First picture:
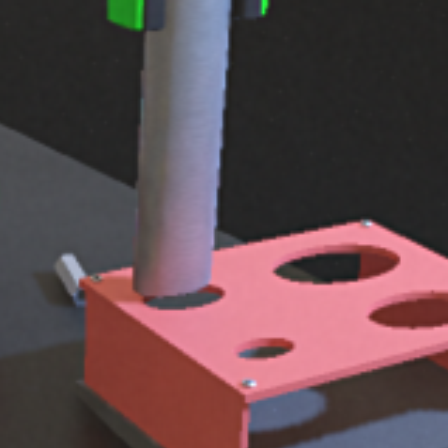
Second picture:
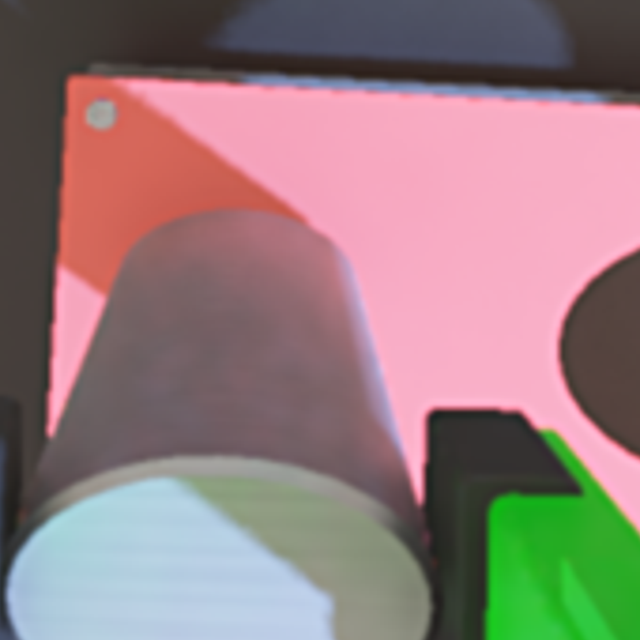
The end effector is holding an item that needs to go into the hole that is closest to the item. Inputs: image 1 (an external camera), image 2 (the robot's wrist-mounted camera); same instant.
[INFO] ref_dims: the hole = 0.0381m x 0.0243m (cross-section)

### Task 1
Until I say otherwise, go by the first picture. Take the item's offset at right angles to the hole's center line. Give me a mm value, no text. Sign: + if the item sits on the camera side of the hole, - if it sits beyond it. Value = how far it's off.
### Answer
-5.1
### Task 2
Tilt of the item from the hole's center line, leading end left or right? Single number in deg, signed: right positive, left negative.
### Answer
-1
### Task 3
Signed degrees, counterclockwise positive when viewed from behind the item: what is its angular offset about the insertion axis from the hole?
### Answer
+2
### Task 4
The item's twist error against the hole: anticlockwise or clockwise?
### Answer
The twist error is anticlockwise.
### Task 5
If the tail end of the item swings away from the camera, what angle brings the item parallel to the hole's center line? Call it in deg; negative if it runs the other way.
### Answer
3
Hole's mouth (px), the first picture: [183, 296]
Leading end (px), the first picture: [171, 284]
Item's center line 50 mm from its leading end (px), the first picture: [178, 173]
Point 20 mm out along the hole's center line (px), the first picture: [185, 251]
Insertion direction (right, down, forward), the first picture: [-0.03, 0.95, 0.31]
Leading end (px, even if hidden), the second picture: [236, 282]
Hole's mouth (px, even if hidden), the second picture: [244, 327]
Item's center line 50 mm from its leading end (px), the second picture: [232, 359]
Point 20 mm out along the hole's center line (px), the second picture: [245, 349]
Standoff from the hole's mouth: 2.8 mm
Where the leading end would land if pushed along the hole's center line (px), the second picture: [236, 280]
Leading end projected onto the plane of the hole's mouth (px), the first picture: [171, 291]
